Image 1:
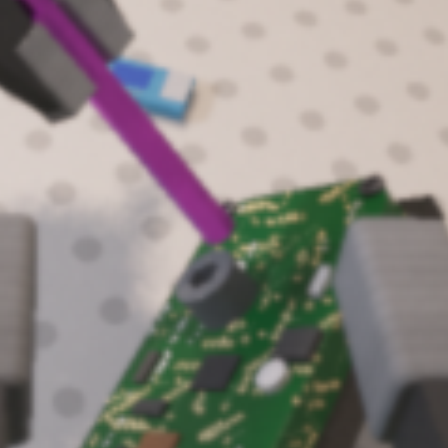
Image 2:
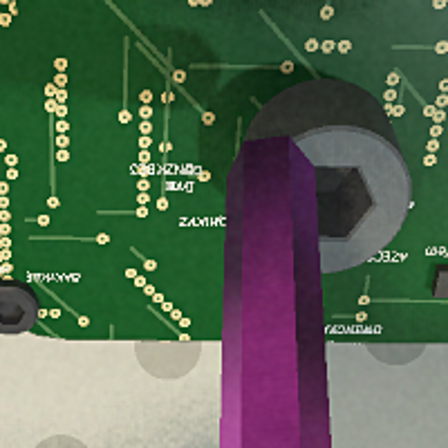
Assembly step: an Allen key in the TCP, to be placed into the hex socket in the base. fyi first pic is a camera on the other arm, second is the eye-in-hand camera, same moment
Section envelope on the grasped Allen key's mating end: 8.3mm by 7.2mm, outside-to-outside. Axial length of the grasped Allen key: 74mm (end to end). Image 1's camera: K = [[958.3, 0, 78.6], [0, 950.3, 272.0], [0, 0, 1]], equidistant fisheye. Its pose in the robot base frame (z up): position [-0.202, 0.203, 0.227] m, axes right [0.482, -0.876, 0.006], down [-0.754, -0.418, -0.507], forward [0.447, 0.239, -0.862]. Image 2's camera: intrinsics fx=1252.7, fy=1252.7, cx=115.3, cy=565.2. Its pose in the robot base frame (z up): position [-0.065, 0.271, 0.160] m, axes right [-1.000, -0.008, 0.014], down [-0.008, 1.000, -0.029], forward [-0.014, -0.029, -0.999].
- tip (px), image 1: (222, 235)

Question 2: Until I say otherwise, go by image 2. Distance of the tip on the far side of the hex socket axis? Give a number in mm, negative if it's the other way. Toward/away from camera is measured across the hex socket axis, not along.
-8

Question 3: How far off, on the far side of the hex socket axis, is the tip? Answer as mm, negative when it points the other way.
-8
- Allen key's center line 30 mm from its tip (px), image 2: (273, 374)
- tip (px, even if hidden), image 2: (269, 169)

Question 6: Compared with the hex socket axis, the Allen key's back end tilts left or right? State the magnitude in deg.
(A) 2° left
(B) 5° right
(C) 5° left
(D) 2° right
C

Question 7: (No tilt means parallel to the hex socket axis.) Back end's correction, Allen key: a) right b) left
a
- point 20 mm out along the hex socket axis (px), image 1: (151, 216)
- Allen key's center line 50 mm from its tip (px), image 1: (85, 70)

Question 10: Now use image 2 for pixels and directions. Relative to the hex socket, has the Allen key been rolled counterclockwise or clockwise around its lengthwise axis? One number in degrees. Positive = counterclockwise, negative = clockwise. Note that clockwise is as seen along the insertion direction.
12

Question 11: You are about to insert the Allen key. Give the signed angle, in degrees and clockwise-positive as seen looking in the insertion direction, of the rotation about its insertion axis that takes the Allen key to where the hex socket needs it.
+12°
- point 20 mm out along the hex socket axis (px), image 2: (358, 315)
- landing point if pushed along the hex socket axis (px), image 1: (234, 249)

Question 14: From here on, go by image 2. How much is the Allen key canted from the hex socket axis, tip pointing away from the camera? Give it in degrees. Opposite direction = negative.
-2

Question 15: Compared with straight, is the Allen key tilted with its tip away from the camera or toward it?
It's tilted with its tip toward the camera.
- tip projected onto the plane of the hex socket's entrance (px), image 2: (265, 146)
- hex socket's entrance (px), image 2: (330, 204)
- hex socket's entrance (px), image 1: (202, 274)
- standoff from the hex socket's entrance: 5 mm
